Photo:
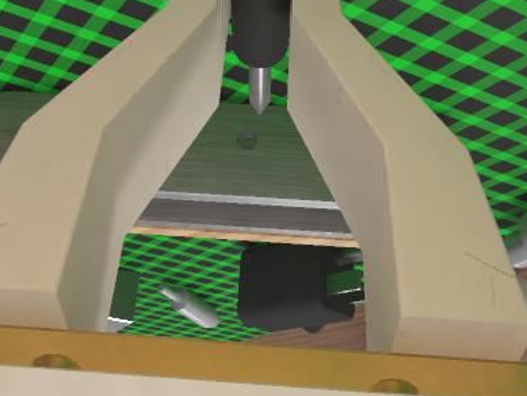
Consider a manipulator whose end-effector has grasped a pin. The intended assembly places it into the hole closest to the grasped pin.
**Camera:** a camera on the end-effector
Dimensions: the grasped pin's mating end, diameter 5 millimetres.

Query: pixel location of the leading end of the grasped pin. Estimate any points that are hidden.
(259, 113)
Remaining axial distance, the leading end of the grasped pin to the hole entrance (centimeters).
1.6 cm
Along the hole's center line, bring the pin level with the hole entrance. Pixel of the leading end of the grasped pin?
(259, 141)
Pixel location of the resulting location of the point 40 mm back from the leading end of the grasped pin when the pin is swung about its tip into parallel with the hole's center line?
(260, 21)
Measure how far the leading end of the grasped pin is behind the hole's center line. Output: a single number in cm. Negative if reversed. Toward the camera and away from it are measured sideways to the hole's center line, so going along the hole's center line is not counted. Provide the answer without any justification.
0.0
